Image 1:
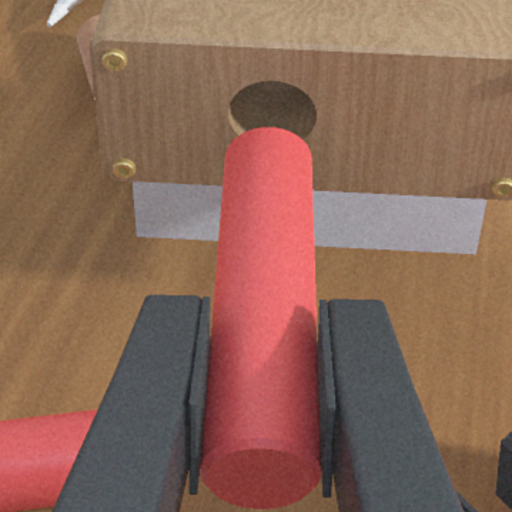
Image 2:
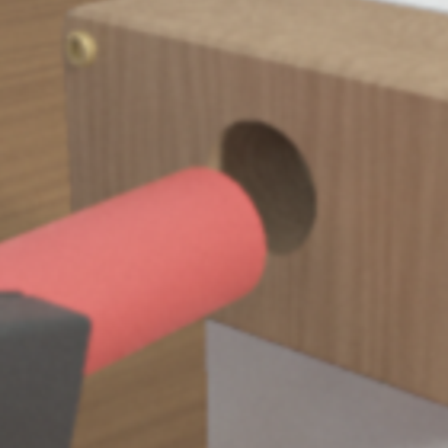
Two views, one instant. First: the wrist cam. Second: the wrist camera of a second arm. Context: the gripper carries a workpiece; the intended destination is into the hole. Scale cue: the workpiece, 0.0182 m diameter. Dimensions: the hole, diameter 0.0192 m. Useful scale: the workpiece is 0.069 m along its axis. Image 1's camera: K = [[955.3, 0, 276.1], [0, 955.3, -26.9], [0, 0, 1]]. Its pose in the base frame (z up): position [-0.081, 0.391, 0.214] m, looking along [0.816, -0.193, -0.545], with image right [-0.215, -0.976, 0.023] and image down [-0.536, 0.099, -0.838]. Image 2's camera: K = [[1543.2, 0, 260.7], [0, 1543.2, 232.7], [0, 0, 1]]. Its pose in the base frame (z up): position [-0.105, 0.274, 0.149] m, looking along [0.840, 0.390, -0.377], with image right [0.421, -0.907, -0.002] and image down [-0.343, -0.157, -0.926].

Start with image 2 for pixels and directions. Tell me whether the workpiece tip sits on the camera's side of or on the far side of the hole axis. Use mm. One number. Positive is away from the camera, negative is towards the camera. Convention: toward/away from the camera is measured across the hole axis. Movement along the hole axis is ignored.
2
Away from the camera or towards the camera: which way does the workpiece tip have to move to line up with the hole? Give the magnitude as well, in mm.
towards, 2 mm
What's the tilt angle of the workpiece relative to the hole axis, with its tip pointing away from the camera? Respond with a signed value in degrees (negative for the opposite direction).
2
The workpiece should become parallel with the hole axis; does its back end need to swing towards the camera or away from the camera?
away
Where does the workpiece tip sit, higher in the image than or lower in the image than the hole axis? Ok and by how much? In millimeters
lower, 3 mm
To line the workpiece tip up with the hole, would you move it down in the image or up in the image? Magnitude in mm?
up, 3 mm
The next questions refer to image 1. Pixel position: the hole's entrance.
[272, 115]
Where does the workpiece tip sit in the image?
[268, 156]
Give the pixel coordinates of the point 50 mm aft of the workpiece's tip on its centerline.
[263, 368]
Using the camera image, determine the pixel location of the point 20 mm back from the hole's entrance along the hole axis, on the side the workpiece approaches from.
[267, 182]
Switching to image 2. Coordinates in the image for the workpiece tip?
[215, 232]
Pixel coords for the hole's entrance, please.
[260, 188]
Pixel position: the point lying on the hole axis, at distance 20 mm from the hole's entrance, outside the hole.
[157, 231]
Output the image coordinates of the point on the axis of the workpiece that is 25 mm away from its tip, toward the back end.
[81, 293]
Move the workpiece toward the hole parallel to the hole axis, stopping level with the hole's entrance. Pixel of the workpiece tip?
[259, 213]
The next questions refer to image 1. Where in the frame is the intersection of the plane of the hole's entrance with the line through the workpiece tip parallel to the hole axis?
[270, 127]
